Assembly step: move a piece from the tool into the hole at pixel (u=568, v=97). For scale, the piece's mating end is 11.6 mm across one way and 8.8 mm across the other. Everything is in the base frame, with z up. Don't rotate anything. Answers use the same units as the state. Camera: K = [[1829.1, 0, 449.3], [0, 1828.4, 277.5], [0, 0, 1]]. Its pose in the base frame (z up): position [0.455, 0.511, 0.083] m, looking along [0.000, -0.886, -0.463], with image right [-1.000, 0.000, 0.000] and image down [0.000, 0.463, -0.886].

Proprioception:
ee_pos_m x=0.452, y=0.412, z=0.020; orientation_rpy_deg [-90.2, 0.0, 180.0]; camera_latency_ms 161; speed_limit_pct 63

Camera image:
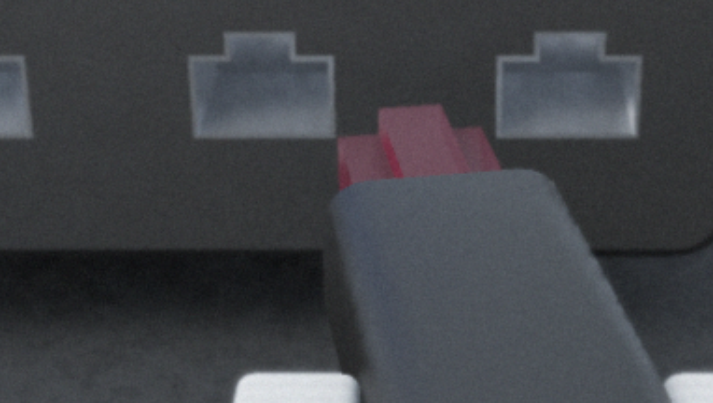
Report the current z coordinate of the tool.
0.020 m
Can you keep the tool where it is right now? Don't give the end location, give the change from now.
x=0.000, y=0.000, z=0.000
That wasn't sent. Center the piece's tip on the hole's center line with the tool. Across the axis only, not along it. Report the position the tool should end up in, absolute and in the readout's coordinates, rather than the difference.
x=0.438, y=0.412, z=0.020
